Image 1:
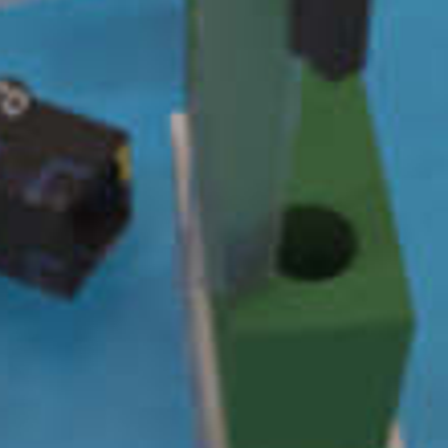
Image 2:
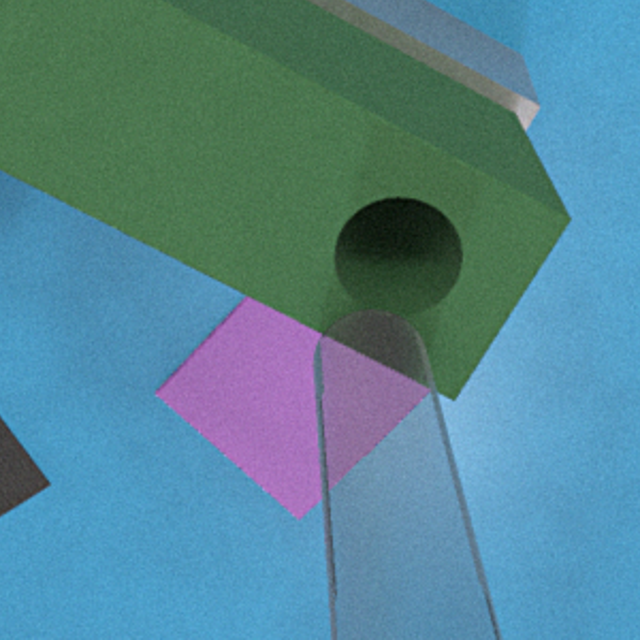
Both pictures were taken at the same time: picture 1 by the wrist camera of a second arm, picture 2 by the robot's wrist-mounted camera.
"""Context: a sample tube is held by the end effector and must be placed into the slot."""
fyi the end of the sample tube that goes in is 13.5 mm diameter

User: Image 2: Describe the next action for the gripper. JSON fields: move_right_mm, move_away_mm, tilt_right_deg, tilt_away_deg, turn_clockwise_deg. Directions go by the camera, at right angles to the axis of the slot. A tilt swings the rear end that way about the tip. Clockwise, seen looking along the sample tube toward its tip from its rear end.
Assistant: {"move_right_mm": 4.3, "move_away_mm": -12.2, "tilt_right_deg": -4, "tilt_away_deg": 0, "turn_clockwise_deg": 0}
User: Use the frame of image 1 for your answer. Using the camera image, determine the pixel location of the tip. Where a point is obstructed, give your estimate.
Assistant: (229, 263)
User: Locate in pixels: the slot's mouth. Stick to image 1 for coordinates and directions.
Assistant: (309, 242)
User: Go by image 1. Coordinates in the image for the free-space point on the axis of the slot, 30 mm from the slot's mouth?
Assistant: (323, 108)
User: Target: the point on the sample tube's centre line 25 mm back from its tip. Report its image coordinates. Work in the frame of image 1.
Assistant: (238, 161)
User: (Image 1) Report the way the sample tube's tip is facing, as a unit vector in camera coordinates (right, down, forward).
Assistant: [0.00, 0.56, 0.83]
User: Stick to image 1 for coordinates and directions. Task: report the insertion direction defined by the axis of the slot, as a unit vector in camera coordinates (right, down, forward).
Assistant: [0.03, 0.60, 0.80]
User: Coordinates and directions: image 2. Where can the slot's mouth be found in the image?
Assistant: (398, 257)
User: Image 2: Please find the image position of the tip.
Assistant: (369, 357)
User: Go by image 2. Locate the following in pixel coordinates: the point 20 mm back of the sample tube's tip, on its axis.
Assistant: (386, 463)
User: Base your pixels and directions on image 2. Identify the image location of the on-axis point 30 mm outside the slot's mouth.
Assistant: (416, 405)
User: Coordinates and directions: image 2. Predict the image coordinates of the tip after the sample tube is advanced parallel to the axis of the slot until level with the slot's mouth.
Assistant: (369, 355)
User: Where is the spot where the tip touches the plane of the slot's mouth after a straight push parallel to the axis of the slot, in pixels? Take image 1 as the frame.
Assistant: (229, 265)
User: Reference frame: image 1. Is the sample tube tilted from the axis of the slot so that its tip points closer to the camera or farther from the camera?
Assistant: Farther
